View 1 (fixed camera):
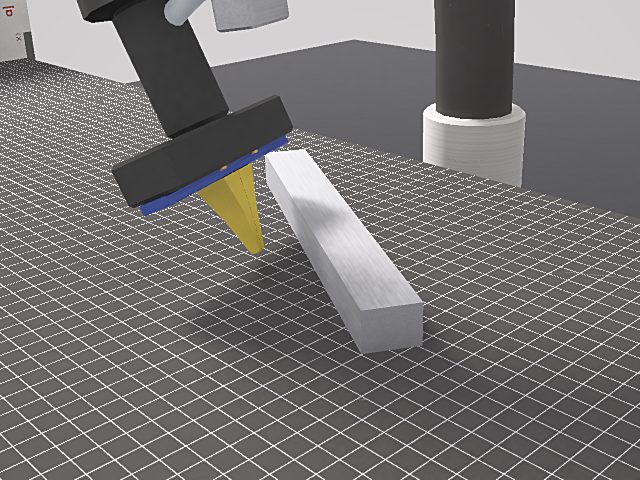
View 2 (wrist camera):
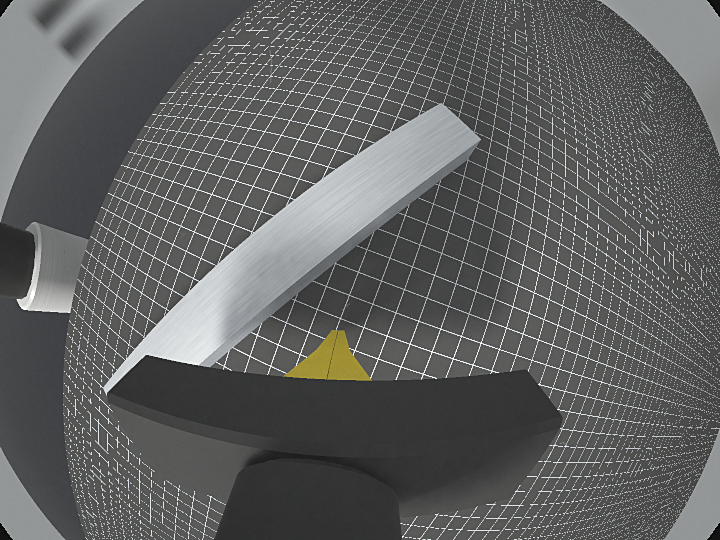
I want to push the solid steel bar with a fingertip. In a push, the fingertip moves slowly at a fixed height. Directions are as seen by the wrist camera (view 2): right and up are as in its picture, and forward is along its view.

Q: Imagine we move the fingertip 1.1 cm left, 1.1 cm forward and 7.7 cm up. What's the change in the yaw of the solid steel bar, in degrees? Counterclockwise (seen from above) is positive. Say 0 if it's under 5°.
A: 16

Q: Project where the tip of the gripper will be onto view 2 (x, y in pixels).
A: (319, 184)

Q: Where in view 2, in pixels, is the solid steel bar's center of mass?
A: (262, 276)

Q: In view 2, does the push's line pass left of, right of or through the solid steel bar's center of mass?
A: Right of it
